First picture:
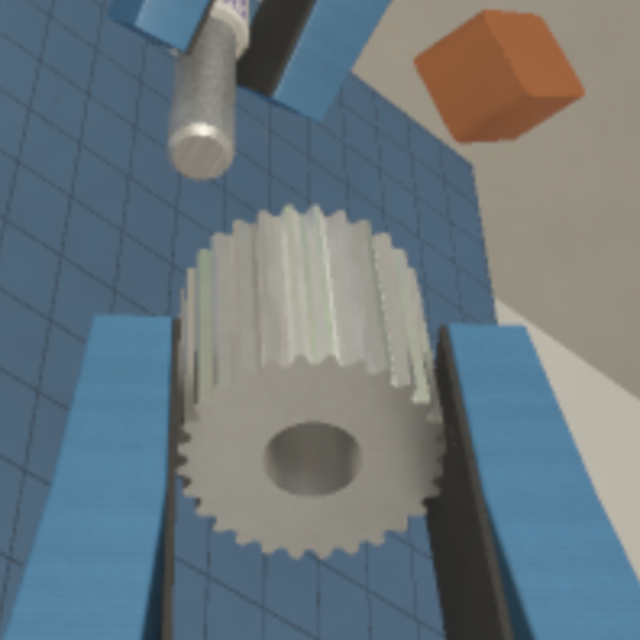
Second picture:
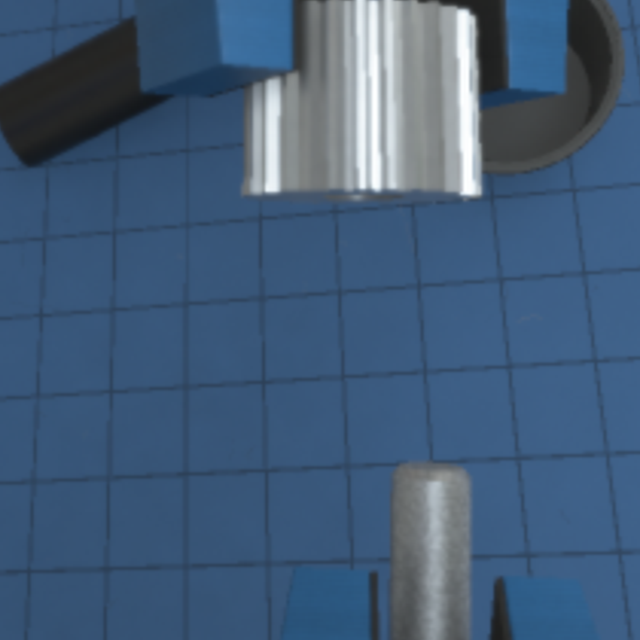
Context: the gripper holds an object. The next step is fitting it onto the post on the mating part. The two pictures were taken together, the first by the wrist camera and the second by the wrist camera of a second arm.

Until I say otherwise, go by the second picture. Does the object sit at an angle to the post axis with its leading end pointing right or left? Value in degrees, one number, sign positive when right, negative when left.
2.1

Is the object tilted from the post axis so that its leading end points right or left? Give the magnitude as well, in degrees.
2.1° right

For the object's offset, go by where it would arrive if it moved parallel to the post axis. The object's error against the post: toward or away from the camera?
Toward
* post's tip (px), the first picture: [199, 157]
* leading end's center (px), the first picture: [299, 302]
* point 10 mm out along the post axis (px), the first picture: [196, 213]
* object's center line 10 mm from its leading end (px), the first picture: [306, 382]
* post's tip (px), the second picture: [431, 466]
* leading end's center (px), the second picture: [362, 197]
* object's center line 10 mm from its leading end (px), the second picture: [360, 100]
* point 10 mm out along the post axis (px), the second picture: [432, 365]
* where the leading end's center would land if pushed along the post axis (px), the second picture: [355, 475]
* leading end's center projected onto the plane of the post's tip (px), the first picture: [293, 136]

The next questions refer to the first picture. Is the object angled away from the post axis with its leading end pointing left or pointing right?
left

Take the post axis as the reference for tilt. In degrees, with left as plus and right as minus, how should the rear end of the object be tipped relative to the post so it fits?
+2.0°

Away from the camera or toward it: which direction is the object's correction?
Away from the camera.

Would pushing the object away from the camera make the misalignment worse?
No
